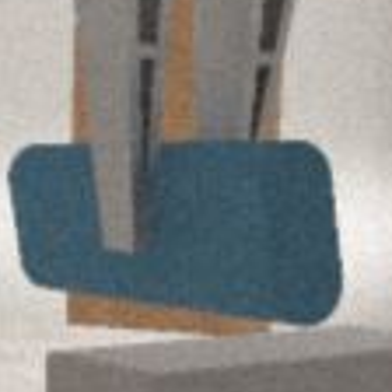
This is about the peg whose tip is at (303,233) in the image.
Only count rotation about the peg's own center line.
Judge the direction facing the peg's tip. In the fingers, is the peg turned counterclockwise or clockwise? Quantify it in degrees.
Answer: Counterclockwise, 10 degrees

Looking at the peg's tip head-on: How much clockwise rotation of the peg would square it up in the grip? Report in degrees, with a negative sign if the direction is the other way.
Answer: 10
